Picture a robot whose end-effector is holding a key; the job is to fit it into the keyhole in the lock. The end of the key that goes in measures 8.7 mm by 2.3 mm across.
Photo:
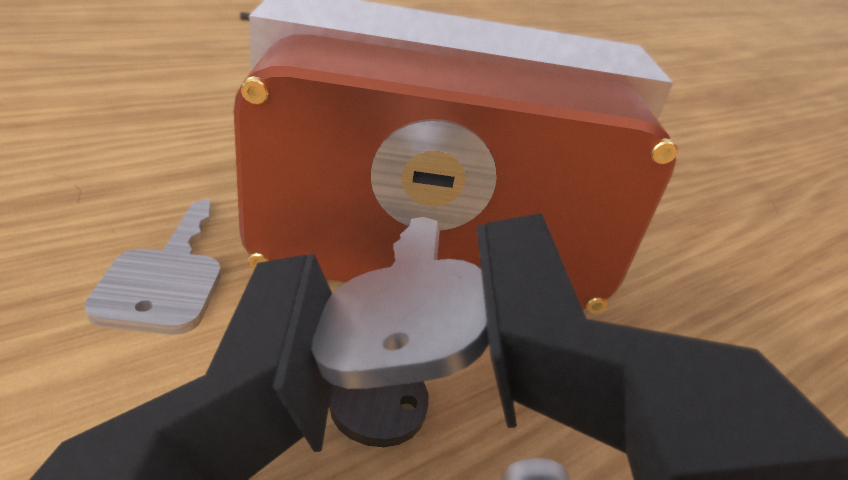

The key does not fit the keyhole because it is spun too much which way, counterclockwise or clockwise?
counterclockwise
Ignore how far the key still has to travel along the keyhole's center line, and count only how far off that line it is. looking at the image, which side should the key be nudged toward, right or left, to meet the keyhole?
right
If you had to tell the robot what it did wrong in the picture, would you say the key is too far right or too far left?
I'd say it's too far left.
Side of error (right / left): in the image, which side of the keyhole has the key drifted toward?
Left
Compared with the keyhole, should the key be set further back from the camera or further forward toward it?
Further forward
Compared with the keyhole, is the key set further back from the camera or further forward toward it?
Further back
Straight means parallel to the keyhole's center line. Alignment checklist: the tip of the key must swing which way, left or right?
left
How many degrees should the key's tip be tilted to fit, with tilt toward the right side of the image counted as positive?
-3°
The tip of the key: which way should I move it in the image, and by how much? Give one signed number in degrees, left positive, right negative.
3°
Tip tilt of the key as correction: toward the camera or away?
As correction, the tip should be tilted 7° toward the camera.
